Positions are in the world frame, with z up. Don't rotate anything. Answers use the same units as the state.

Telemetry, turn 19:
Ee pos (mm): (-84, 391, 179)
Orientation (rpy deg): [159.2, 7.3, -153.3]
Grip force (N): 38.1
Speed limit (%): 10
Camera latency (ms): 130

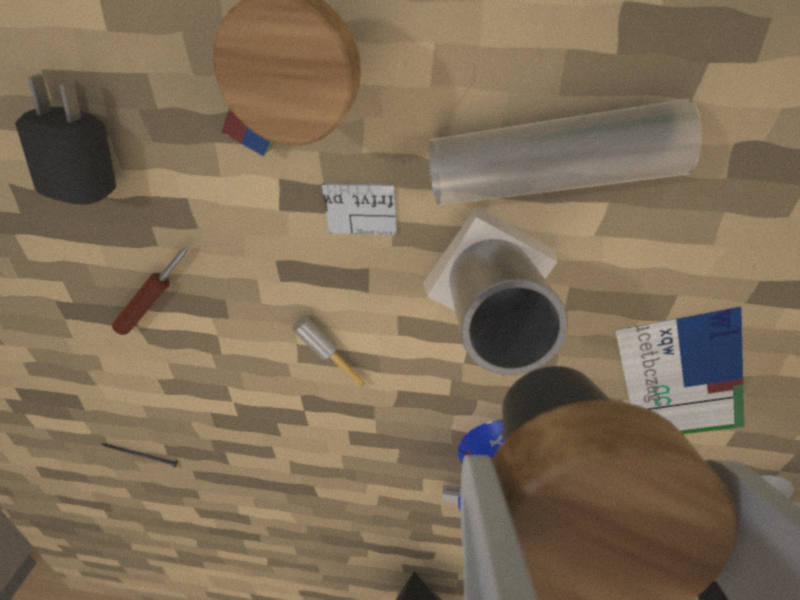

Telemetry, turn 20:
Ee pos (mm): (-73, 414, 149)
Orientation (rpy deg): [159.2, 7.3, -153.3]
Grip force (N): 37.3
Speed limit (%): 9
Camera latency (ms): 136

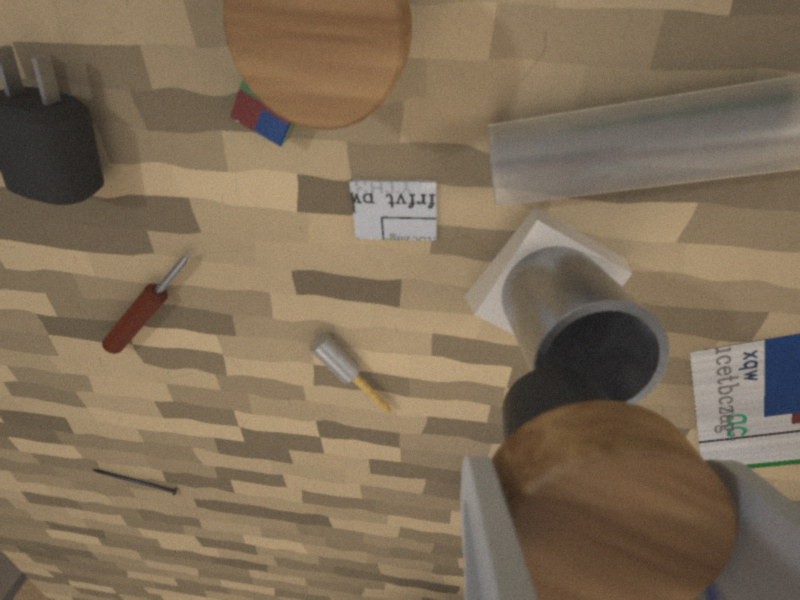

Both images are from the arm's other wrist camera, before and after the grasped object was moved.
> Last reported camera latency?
136 ms
